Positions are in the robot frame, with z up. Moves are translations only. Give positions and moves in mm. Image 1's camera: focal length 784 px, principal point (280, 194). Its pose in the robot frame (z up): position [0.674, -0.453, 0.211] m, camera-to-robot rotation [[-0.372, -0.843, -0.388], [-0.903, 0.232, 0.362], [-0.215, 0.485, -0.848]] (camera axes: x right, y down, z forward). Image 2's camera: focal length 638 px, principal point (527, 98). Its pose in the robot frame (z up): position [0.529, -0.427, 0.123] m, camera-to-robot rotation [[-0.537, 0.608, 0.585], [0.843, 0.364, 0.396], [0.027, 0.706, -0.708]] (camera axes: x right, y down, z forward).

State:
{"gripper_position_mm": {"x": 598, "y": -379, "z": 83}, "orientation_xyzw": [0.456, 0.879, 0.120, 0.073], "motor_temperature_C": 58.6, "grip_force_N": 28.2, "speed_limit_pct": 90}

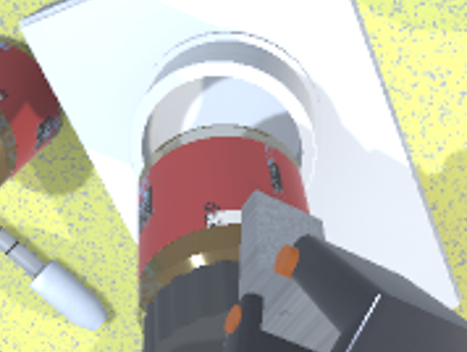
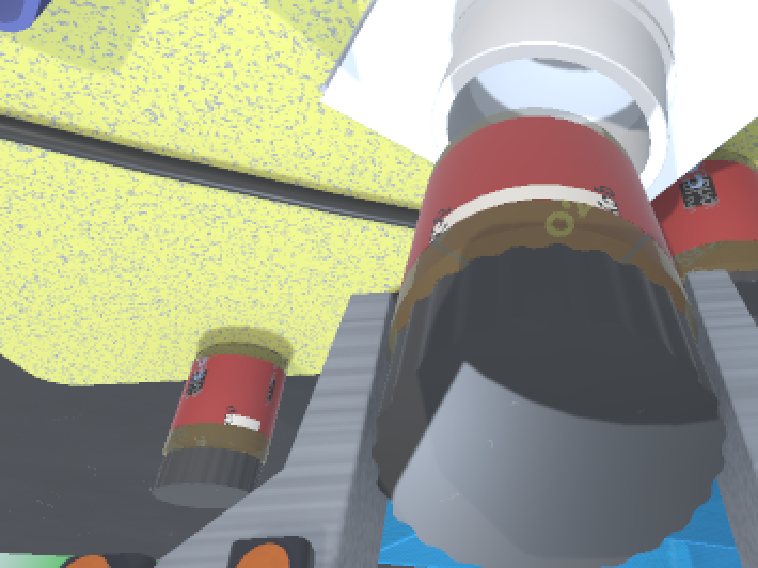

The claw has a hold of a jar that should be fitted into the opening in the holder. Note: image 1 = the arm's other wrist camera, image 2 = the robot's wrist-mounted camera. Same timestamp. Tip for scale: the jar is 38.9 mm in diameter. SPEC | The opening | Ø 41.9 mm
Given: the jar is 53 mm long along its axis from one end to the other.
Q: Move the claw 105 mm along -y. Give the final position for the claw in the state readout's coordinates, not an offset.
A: {"x": 598, "y": -484, "z": 83}
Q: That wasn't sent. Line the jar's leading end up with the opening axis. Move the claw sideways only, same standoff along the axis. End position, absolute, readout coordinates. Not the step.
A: {"x": 599, "y": -378, "z": 83}
